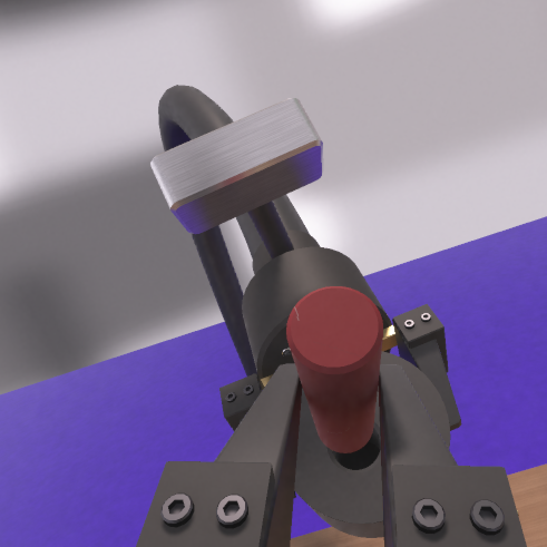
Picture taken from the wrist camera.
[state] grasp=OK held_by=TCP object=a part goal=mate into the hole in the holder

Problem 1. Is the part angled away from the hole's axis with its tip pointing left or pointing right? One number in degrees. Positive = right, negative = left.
-3.7
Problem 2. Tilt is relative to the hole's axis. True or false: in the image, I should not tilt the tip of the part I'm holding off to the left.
True
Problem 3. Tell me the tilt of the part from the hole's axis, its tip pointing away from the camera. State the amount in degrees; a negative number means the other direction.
5.7
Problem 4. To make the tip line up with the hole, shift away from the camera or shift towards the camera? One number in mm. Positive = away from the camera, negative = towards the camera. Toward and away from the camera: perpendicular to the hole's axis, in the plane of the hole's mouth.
2.6
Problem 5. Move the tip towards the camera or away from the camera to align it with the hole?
Away
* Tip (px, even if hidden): (344, 424)
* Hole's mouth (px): (355, 443)
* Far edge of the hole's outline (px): (347, 420)
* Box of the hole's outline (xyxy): [330, 418, 380, 469]
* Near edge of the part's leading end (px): (353, 449)
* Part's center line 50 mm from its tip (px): (338, 366)
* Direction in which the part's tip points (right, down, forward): [0.06, 0.50, 0.86]
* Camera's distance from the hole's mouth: 18.2 cm
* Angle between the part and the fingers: 67.0°
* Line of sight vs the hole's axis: 17.0°
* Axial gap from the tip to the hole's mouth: 30.4 mm
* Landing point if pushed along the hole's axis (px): (355, 450)
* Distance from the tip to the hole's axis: 2.8 mm
